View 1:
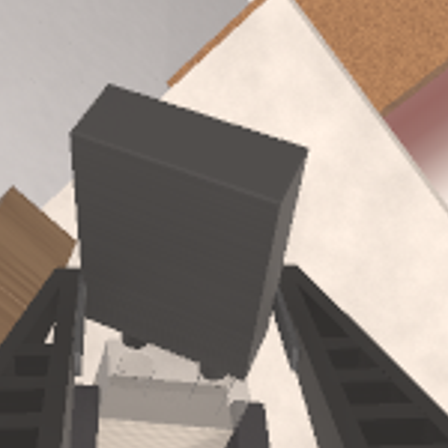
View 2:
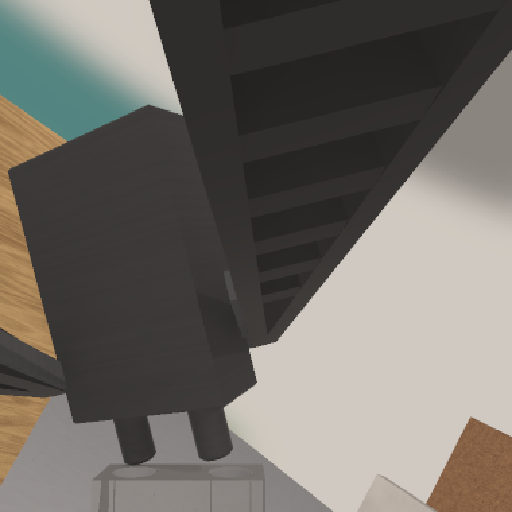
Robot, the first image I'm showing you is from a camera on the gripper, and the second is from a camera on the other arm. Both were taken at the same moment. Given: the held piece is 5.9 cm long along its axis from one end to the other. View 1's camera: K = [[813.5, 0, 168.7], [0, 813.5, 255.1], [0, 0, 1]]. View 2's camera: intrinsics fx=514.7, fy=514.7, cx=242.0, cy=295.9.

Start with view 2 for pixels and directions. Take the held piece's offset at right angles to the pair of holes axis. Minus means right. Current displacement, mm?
1.0 mm

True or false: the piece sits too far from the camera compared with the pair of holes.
True

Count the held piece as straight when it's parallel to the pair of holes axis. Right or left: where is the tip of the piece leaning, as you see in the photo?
right

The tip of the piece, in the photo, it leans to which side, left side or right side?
right

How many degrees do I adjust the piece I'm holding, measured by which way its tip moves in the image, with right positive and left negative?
-15°

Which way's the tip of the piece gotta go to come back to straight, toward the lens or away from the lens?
Toward
